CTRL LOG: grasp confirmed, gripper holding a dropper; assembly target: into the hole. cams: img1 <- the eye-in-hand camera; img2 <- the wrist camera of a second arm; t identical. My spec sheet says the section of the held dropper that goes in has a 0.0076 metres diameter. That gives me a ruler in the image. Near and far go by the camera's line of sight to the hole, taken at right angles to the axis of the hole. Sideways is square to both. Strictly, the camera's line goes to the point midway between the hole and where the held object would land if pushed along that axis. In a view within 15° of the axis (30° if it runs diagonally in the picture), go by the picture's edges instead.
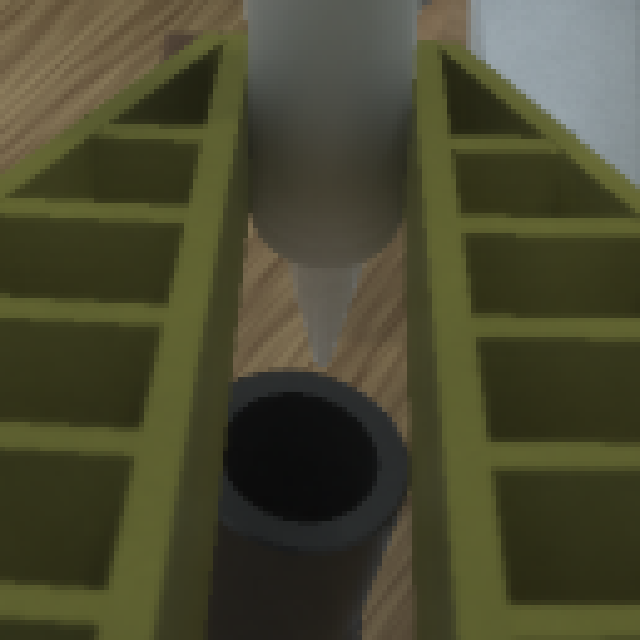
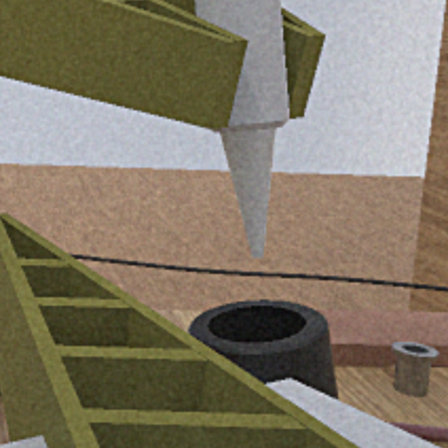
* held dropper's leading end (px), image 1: (322,359)
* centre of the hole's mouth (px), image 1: (300,456)
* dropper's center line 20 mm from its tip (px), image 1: (326,205)
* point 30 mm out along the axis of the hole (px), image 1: (364,228)
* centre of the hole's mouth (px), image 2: (255,323)
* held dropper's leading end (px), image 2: (257,257)
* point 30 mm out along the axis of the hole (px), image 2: (225,128)
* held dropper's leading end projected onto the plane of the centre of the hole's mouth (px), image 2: (268,327)
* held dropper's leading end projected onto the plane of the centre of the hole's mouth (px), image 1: (301,434)
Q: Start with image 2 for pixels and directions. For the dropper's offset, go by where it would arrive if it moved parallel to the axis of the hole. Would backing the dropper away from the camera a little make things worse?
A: No
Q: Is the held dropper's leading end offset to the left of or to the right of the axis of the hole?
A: right
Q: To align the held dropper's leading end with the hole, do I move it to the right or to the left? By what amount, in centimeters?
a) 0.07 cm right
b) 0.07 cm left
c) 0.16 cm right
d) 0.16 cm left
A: d
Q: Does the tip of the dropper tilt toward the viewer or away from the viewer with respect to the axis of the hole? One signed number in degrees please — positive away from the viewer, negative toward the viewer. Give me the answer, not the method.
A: -8
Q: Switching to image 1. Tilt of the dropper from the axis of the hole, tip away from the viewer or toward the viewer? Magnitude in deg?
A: 5° away
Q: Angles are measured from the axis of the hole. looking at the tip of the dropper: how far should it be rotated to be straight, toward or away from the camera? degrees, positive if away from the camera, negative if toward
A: -5°
